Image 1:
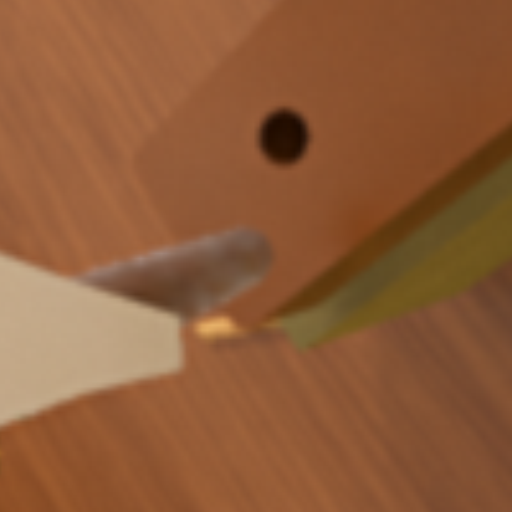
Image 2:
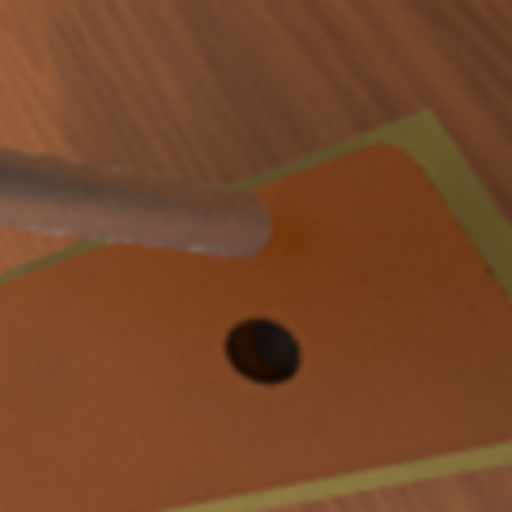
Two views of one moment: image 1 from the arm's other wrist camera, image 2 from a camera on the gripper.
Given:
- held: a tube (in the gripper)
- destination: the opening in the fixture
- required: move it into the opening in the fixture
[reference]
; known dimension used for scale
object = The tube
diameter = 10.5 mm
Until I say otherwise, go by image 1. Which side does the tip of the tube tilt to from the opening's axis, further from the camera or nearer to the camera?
Further

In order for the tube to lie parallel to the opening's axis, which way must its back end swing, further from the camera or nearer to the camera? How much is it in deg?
Further, 22 deg

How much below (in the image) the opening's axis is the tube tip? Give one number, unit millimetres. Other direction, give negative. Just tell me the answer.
20.8

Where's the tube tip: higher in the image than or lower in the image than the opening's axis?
Lower
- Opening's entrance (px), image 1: (283, 137)
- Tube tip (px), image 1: (243, 256)
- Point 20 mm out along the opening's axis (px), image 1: (225, 142)
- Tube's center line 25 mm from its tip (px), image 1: (213, 269)
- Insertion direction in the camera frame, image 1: [0.67, -0.15, 0.73]
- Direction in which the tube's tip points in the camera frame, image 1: [0.35, -0.13, 0.93]
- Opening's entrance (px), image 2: (262, 351)
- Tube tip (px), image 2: (236, 222)
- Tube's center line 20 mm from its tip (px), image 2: (151, 209)
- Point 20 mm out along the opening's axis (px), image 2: (236, 358)
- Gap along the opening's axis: 21.0 mm
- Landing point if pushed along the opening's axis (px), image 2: (263, 228)
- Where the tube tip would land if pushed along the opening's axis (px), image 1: (302, 243)

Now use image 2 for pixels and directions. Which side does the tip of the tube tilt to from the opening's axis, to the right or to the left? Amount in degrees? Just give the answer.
Right, 21 deg

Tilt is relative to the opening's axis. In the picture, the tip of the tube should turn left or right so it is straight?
left
